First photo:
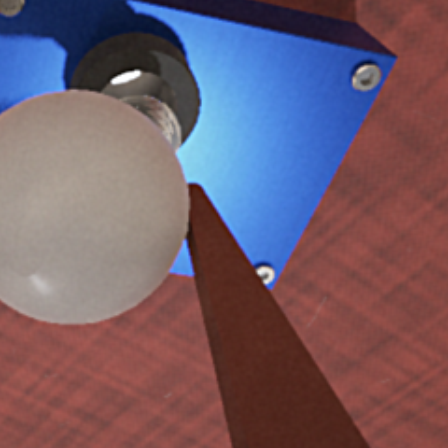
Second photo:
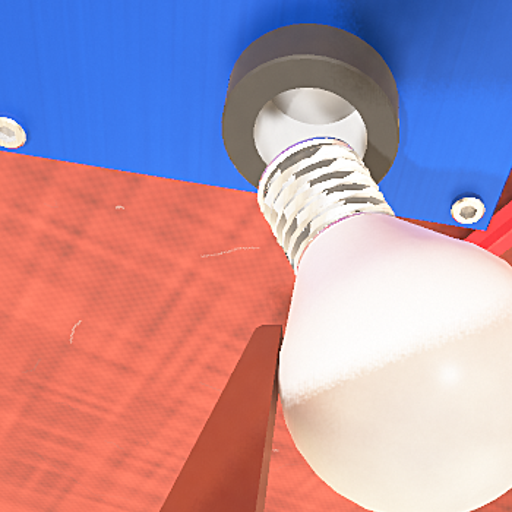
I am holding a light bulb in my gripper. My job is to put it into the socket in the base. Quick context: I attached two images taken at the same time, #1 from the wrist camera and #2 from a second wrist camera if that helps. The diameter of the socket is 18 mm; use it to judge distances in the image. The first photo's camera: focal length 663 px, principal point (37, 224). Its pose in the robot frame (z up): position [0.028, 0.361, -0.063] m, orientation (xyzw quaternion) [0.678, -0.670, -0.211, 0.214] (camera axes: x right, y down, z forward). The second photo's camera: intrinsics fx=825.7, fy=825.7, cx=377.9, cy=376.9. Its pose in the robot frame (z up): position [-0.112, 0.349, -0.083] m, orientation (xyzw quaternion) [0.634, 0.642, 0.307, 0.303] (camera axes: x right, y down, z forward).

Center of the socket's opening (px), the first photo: (136, 111)
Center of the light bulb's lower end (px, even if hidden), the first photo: (141, 133)
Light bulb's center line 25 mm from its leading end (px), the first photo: (100, 177)
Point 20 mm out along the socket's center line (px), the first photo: (148, 156)
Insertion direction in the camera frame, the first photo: [0.00, -0.57, 0.82]
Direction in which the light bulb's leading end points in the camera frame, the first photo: [0.42, -0.41, 0.81]
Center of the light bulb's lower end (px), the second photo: (307, 178)
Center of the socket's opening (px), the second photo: (310, 138)
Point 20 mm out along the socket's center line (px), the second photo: (303, 221)
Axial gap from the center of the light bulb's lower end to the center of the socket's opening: 10 mm
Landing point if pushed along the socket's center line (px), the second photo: (311, 138)
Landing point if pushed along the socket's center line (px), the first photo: (135, 111)
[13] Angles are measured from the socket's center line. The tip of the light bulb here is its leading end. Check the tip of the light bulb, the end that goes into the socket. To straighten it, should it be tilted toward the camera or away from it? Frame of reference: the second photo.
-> Away from it
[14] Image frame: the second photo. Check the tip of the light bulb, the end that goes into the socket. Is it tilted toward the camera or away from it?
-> Toward the camera
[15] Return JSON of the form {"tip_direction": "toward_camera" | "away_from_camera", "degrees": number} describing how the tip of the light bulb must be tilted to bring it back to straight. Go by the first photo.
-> {"tip_direction": "toward_camera", "degrees": 16}
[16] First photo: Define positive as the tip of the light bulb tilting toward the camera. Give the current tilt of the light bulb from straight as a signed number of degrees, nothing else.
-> -16
